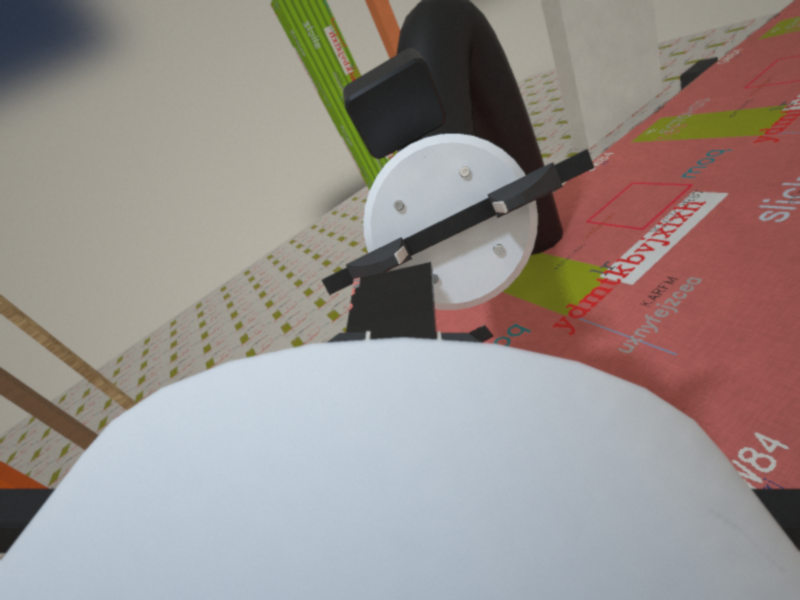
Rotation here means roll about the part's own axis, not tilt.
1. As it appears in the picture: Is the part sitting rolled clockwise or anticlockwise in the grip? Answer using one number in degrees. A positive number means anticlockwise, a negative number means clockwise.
+17
